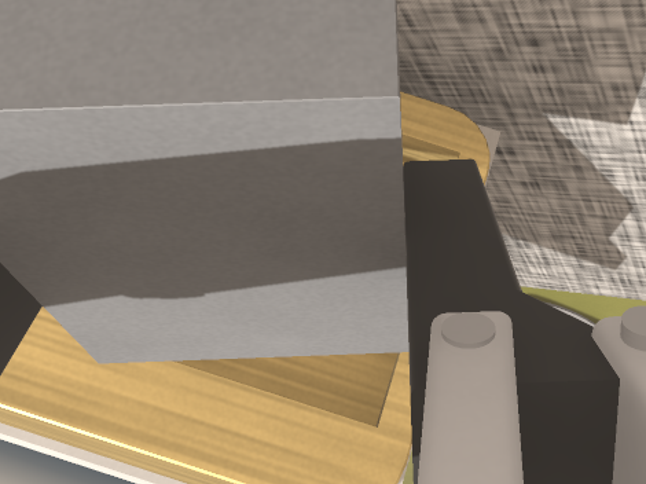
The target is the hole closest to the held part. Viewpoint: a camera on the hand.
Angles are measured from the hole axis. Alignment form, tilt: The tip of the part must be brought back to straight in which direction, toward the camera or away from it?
The tip must be brought back 2.9° away from the camera.

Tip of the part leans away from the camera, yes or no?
No

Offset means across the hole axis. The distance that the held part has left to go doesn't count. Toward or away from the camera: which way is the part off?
Toward the camera

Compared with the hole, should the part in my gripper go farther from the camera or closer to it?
It should go farther from the camera.

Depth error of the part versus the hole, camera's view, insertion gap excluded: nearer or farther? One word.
nearer

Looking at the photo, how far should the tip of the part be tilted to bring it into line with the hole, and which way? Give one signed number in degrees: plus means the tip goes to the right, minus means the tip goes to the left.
-7.7°

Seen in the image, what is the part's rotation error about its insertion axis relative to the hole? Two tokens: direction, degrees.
anticlockwise 18.0

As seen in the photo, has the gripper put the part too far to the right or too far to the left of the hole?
It has put it too far to the left.

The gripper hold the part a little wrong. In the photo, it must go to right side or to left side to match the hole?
Right side
